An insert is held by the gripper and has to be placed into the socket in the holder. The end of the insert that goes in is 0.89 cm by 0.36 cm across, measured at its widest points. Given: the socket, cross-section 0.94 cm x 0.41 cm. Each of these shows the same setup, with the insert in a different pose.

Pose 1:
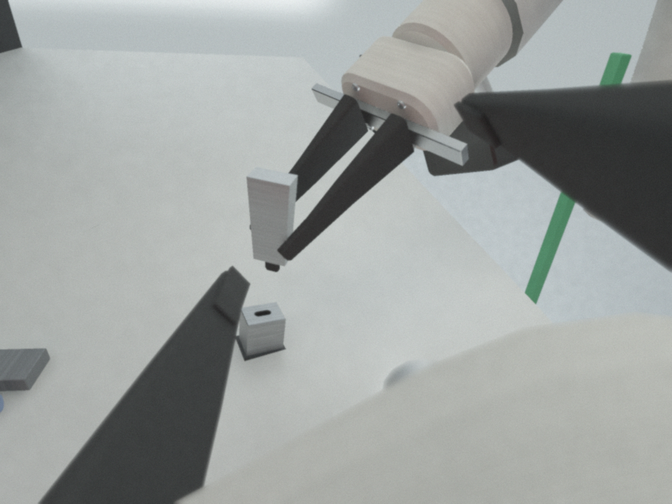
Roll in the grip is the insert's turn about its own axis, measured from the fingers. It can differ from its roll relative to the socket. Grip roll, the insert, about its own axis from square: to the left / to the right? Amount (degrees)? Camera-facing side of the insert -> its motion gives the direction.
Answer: right, 32°
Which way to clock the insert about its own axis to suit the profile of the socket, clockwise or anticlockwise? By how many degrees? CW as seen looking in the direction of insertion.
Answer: anticlockwise, 40°
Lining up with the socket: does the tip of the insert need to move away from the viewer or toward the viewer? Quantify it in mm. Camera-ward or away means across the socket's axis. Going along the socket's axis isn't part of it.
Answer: toward, 3.4 mm
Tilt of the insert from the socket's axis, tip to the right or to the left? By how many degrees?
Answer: right, 3°
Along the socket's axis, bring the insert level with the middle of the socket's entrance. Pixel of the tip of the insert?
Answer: [269, 310]
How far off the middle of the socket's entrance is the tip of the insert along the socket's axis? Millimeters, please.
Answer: 29.2 mm

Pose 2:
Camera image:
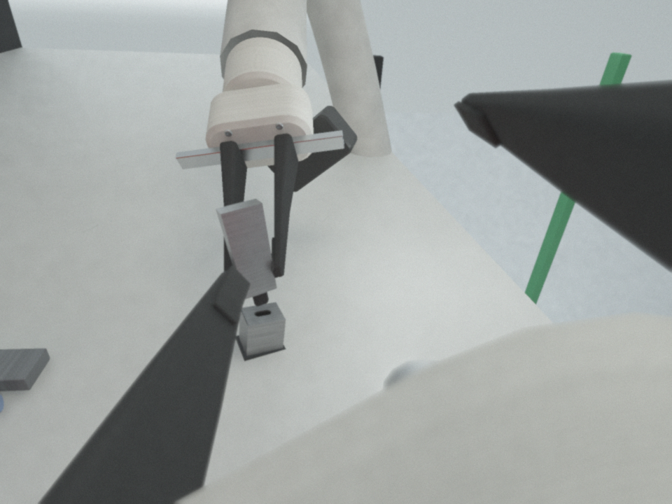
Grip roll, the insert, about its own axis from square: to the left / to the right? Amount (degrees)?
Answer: right, 28°
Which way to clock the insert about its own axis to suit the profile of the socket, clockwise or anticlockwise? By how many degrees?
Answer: clockwise, 1°
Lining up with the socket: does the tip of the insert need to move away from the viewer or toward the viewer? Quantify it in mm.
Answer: away, 4.3 mm
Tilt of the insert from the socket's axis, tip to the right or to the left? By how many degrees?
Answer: right, 15°
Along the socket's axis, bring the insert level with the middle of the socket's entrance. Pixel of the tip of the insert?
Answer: [261, 317]
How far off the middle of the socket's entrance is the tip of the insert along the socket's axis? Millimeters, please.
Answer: 10.4 mm

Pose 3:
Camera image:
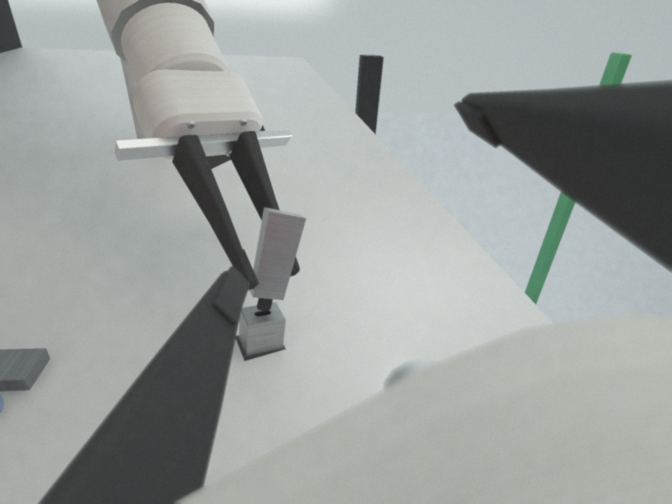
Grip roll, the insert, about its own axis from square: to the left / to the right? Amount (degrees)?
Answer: left, 18°
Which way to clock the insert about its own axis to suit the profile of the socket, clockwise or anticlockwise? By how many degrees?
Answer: anticlockwise, 6°
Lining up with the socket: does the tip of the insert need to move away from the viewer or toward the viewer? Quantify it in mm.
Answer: toward, 0.1 mm
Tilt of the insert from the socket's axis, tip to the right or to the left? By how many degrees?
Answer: left, 8°
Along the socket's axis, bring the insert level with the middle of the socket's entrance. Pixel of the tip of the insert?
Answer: [263, 313]
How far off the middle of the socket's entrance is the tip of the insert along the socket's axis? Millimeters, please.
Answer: 2.7 mm
